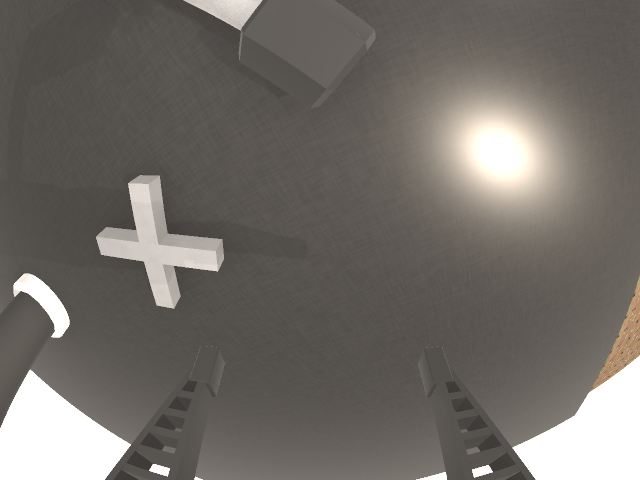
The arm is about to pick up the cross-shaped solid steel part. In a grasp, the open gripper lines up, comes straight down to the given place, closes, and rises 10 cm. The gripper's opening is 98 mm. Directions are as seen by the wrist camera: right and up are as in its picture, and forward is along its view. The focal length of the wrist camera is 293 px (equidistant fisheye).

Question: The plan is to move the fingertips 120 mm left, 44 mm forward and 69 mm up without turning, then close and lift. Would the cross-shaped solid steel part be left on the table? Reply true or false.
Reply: false

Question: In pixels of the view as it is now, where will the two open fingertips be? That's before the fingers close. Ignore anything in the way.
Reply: (95, 224) and (207, 222)

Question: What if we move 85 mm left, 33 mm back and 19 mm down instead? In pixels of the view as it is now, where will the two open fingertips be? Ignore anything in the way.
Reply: (66, 385) and (232, 428)

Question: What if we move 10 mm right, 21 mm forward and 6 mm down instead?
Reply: (251, 352) and (423, 350)
